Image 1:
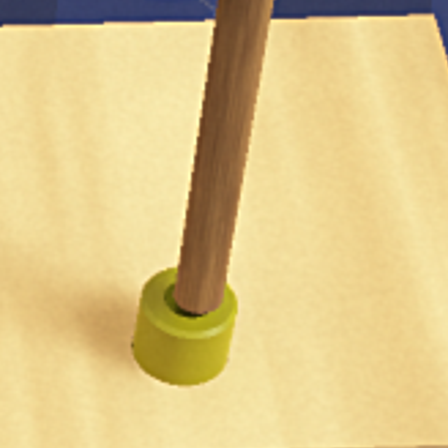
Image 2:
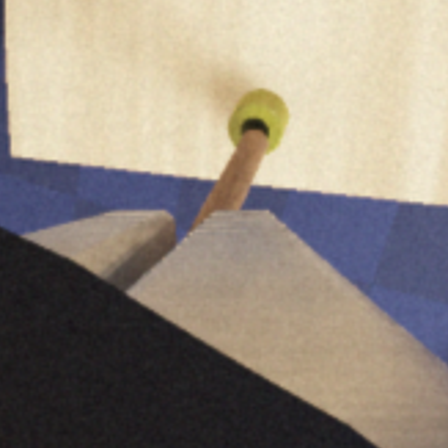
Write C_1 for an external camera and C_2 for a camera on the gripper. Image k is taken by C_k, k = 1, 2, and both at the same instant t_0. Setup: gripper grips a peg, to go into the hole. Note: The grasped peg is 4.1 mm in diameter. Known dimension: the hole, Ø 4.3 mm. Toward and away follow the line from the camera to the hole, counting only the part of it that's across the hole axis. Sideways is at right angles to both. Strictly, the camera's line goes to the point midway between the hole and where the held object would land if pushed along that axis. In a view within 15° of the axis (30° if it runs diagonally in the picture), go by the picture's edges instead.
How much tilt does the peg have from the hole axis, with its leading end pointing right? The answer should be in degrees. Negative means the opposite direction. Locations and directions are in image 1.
1
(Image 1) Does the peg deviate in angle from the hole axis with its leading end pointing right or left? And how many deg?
right, 1 degree
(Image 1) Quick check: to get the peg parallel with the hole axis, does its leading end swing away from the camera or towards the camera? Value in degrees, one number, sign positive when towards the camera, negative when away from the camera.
-2
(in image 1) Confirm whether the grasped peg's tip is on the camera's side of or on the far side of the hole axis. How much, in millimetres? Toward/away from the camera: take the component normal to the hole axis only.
camera's side, 1.0 mm
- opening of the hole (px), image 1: (189, 298)
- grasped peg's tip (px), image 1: (198, 295)
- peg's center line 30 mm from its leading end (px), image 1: (243, 16)
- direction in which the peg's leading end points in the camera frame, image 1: [0.01, 0.66, 0.75]
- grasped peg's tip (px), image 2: (254, 143)
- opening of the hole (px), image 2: (254, 131)
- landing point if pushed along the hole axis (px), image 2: (256, 139)
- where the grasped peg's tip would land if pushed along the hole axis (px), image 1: (195, 309)
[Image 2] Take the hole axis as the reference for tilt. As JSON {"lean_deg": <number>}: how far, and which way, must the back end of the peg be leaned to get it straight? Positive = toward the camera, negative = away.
{"lean_deg": -2}
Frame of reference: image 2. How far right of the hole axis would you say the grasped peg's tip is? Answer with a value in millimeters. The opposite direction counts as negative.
0.7
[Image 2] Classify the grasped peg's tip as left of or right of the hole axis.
right
